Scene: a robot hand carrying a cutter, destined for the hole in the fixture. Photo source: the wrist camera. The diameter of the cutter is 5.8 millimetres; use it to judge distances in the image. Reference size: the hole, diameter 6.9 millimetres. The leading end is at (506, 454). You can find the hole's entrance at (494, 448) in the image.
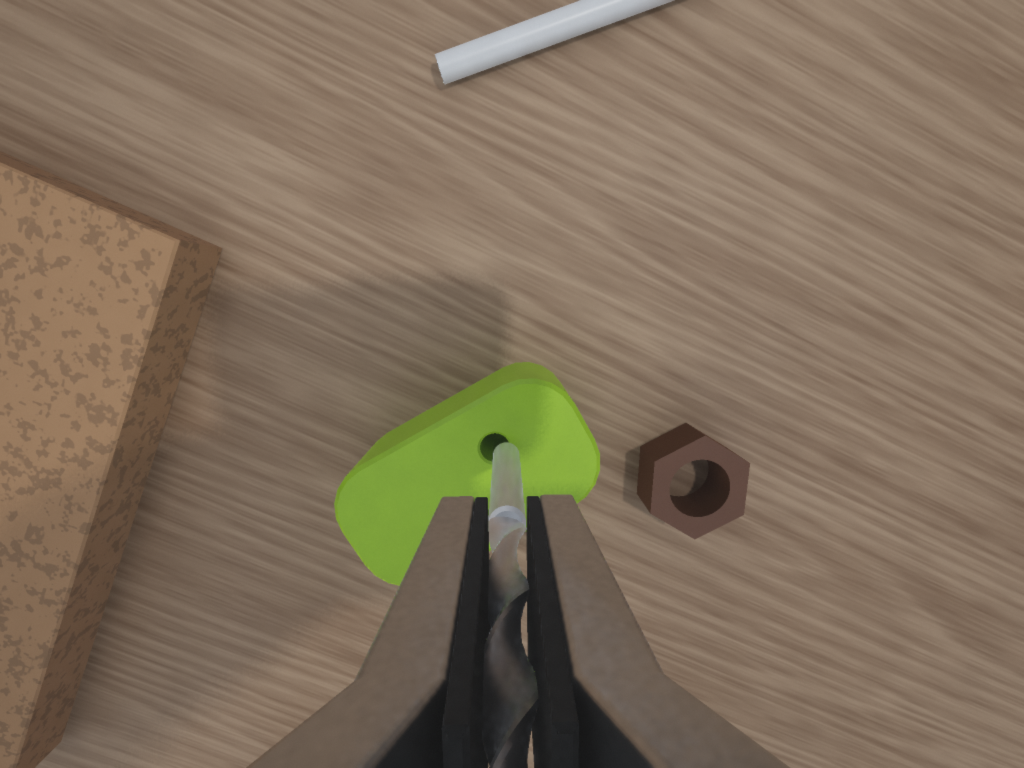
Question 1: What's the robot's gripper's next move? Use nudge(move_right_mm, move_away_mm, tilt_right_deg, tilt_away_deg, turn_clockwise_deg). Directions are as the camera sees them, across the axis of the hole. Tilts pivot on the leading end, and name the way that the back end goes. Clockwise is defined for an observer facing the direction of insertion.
nudge(-2.6, -0.1, 0, 0, 0)
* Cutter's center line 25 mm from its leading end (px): (506, 503)
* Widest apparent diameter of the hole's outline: 30 px
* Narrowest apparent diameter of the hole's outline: 29 px
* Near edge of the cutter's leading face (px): (506, 444)
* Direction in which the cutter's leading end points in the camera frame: [-0.02, -0.18, 0.98]
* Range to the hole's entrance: 10.8 cm
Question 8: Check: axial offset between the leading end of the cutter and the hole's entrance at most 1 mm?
No
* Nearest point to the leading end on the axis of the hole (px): (494, 453)
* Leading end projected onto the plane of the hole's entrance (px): (506, 448)
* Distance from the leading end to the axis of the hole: 3 mm
